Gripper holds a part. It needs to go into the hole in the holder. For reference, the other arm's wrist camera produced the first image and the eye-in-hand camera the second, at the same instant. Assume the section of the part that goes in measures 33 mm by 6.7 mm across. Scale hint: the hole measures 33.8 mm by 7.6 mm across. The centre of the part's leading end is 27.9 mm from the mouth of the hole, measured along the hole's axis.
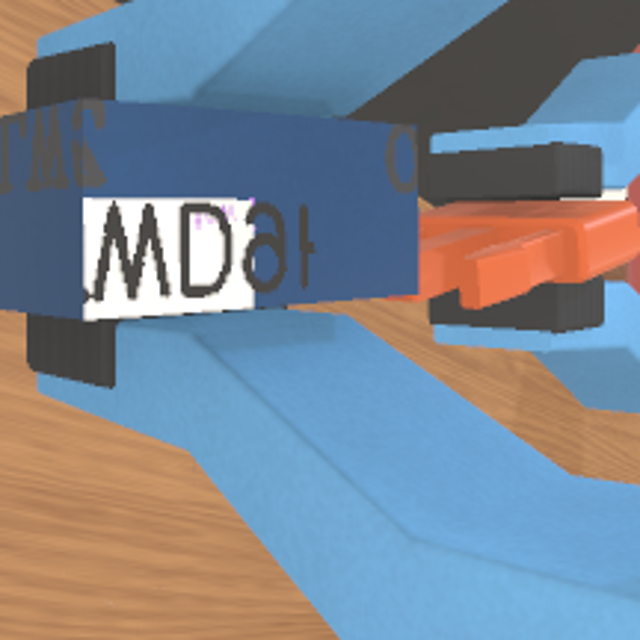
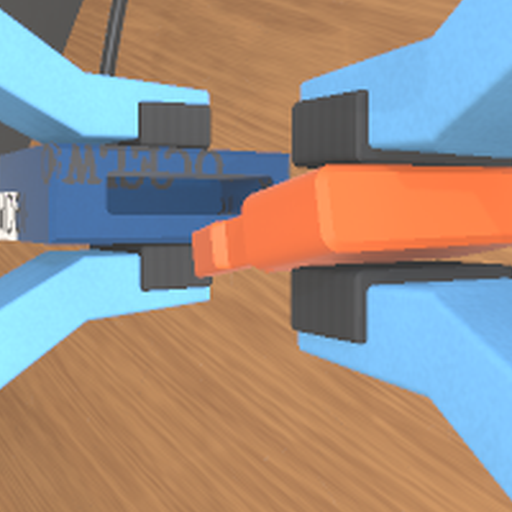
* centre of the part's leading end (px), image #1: [394, 278]
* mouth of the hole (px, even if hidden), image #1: [251, 213]
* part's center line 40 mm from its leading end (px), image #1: [545, 227]
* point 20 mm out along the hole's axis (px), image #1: [363, 213]
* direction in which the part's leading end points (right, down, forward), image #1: [-0.81, 0.17, -0.57]
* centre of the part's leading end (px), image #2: [279, 250]
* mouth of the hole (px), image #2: [193, 194]
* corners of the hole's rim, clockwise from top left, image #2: [106, 170], [273, 175], [273, 215], [105, 214]
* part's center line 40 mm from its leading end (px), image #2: [450, 205]
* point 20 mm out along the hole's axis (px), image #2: [247, 191]
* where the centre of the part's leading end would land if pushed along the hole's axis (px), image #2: [200, 244]
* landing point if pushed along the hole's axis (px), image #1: [244, 288]
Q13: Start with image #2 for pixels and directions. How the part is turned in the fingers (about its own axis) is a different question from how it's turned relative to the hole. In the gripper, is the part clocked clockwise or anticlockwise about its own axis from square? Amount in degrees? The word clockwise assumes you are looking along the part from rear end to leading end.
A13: anticlockwise, 2°
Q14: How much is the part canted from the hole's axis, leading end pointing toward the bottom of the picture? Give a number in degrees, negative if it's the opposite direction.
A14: 10
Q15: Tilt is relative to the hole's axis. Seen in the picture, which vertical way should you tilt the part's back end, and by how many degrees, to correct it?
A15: Down, 10°
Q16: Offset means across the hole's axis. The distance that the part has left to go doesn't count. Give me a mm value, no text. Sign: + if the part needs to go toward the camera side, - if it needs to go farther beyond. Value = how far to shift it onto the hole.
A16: 1.6
